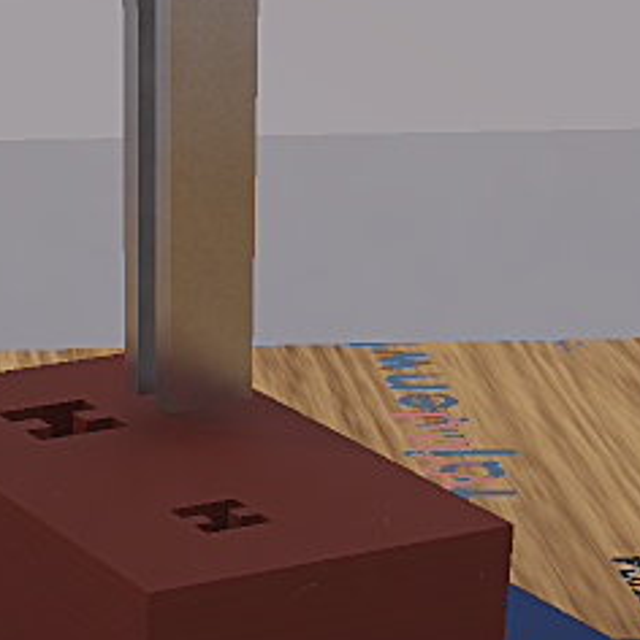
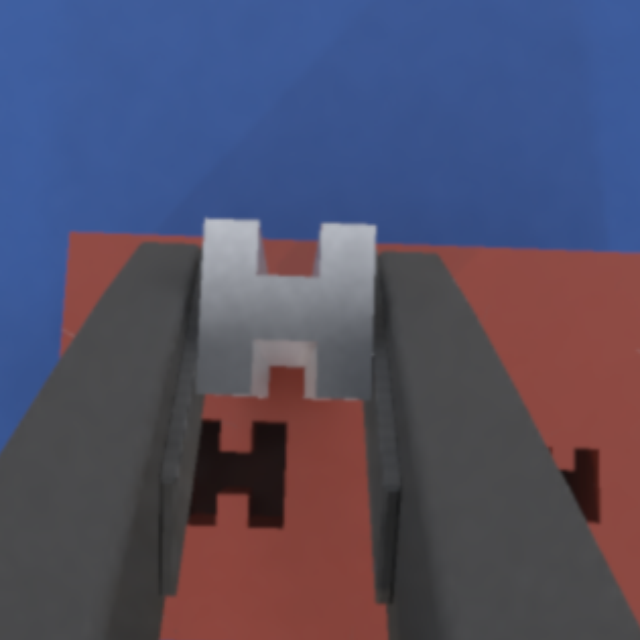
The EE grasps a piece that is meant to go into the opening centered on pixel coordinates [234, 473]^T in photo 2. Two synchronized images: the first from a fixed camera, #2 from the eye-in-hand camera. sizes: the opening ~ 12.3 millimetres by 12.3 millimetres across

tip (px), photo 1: [187, 392]
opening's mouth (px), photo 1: [61, 419]
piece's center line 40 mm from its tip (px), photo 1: [189, 67]
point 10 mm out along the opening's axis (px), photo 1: [62, 341]
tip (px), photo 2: [288, 347]
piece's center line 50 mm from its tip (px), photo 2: [287, 325]
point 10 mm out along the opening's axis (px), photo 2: [231, 475]
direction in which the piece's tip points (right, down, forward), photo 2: [-0.01, 0.22, 0.98]
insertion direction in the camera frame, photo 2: [-0.02, 0.25, 0.97]
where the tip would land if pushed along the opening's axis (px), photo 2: [287, 349]
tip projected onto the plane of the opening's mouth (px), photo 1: [187, 415]
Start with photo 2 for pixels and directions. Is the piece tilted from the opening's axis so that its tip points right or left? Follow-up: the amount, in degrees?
0 degrees
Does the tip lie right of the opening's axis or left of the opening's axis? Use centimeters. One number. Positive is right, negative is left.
+0.6
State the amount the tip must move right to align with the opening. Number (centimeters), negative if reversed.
-0.6
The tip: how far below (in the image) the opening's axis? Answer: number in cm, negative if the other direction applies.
-1.4
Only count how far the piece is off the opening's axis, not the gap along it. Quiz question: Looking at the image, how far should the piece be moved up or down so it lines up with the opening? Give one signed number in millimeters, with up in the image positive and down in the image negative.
-14 mm
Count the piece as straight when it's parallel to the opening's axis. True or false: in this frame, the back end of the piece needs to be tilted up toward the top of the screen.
True
